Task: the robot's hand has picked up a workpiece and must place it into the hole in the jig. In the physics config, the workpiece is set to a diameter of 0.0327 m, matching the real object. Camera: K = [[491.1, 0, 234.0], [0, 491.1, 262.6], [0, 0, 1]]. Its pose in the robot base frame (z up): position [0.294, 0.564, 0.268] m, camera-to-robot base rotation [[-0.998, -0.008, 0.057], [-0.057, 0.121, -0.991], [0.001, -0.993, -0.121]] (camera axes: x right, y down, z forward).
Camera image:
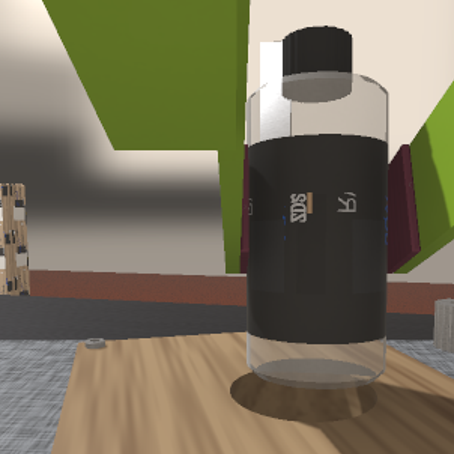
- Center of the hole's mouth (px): [302, 390]
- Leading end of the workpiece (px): [314, 371]
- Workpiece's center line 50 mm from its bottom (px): [315, 162]
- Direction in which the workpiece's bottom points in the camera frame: [0.00, 1.00, 0.04]
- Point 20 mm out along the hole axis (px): [303, 309]
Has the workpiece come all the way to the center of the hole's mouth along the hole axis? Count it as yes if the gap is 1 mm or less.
No
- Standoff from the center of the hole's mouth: 5 mm
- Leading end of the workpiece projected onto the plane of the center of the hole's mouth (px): [314, 392]
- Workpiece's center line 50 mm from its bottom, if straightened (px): [319, 160]
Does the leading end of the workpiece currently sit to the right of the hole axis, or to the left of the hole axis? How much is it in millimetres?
Right, 3 mm
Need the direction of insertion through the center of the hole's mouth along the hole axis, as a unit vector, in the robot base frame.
[0.00, 0.00, -1.00]
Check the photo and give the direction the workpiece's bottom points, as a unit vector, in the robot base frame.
[-0.01, 0.09, -1.00]
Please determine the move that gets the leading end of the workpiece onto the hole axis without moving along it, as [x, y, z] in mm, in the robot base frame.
[2.8, -1.0, 0.0]
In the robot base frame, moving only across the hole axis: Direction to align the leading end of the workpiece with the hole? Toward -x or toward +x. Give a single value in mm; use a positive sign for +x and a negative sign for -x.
3
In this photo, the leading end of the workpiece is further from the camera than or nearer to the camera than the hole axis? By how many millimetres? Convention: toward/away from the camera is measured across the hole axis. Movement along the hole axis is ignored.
Nearer, 1 mm
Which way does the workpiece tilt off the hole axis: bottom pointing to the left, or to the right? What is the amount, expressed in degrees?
Right, 1°
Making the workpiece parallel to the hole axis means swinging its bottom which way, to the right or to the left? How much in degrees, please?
Left, 1°
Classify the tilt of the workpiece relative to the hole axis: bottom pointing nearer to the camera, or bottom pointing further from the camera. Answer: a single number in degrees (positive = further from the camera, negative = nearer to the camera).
-5
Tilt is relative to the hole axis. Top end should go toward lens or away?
toward
